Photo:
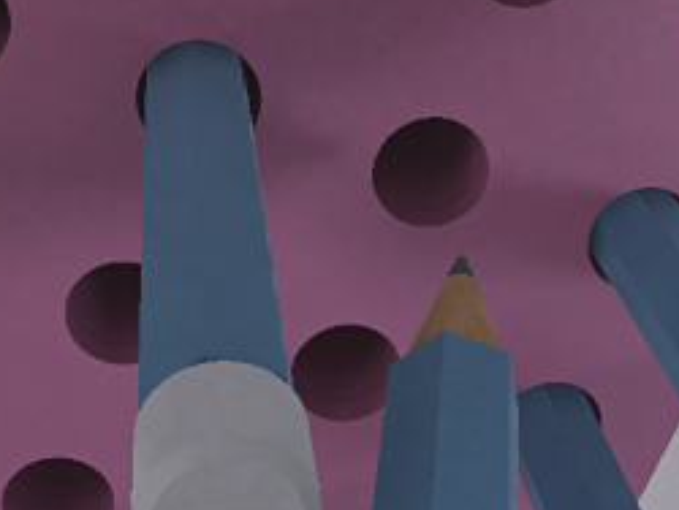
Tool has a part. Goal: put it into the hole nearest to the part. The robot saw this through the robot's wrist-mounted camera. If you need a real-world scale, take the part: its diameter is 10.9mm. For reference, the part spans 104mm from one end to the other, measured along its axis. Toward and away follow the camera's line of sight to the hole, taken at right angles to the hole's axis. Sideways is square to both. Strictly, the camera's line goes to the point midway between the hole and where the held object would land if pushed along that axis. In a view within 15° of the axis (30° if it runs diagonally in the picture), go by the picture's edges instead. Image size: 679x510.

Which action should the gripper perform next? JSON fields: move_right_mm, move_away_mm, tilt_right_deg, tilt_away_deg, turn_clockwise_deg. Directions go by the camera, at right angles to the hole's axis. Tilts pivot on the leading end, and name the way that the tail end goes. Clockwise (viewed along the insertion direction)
{"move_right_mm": 0.5, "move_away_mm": 1.1, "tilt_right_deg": 13, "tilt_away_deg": 1, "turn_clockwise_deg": 0}
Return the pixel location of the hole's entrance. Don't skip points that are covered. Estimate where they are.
[431, 172]
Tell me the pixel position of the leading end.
[461, 260]
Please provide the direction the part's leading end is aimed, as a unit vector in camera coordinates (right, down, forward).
[0.07, -0.51, 0.86]
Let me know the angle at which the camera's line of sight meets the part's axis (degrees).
30
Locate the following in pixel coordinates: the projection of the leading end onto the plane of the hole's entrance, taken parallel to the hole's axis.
[422, 166]
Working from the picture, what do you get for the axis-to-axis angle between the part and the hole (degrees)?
13
